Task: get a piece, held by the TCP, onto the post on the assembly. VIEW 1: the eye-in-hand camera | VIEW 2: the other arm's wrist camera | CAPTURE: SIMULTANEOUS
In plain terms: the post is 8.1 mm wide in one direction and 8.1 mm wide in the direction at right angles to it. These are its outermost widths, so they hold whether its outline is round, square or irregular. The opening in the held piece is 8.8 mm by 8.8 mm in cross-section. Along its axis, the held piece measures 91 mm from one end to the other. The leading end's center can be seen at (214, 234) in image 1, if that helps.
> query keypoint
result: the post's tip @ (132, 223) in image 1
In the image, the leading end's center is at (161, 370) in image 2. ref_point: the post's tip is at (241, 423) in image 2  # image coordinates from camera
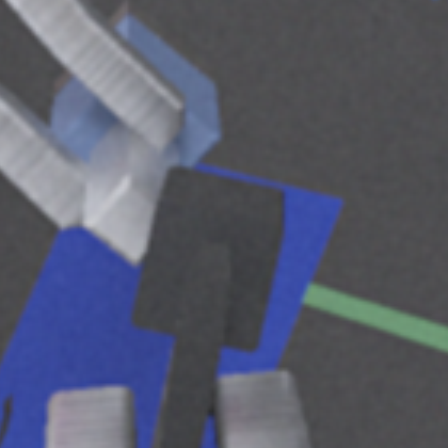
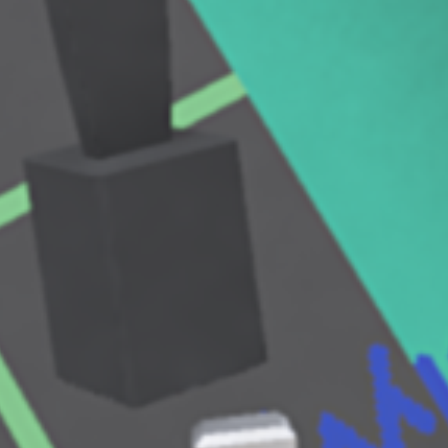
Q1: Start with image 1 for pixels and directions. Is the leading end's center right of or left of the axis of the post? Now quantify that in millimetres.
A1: 9.4 mm right
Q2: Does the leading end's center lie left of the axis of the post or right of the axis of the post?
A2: right
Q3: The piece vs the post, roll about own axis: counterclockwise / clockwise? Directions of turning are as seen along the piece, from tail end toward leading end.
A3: counterclockwise
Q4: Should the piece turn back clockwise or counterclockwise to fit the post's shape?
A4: clockwise
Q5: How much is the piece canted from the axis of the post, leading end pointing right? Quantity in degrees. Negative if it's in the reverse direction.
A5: 4
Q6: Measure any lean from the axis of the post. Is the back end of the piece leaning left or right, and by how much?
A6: Left, 4°
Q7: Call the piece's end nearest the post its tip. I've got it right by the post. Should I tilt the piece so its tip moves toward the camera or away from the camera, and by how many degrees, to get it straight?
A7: Tip toward the camera, 8°
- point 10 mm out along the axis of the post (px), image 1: (132, 254)
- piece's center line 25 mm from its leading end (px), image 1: (205, 288)
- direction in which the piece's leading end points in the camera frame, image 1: [0.00, -0.02, 1.00]
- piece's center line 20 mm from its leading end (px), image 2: (128, 146)
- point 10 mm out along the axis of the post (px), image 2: (230, 304)
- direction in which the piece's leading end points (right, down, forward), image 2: [0.12, 0.98, 0.16]
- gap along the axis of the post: 3.9 mm
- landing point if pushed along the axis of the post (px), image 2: (165, 415)
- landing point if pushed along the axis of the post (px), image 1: (213, 222)
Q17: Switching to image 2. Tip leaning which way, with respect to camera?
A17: Away from the camera.
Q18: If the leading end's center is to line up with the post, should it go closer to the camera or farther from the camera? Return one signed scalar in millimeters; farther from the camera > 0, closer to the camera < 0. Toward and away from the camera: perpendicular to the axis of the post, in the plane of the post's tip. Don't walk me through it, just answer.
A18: -7.0
